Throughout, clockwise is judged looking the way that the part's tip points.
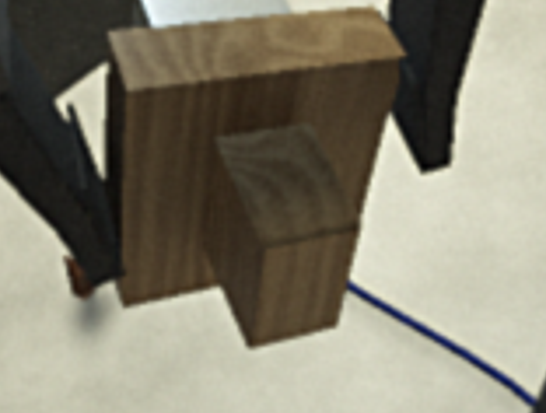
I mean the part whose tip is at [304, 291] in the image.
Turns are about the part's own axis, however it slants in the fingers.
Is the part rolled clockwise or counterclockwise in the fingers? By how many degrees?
17° counterclockwise
